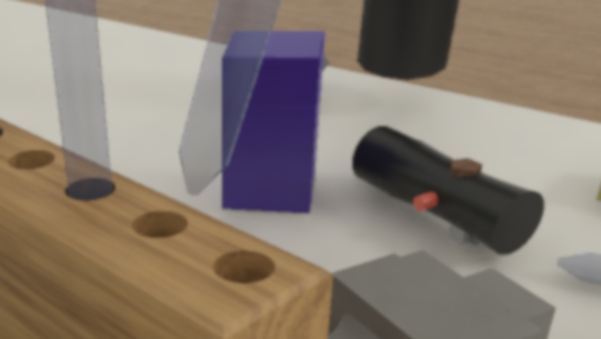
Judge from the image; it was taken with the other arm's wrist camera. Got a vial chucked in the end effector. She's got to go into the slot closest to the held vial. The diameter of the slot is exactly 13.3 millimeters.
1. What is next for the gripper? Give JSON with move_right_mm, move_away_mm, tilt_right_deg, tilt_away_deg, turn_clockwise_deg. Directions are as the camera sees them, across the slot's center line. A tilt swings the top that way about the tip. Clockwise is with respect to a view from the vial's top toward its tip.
{"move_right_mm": -8.0, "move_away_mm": -0.3, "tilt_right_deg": -14, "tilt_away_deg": 11, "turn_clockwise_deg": 0}
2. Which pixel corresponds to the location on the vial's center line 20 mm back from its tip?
[214, 118]
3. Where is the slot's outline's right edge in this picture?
[188, 222]
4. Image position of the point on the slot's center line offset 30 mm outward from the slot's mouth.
[153, 101]
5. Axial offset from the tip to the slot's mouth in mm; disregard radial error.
7.8 mm
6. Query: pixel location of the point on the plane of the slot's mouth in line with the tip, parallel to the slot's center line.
[193, 221]
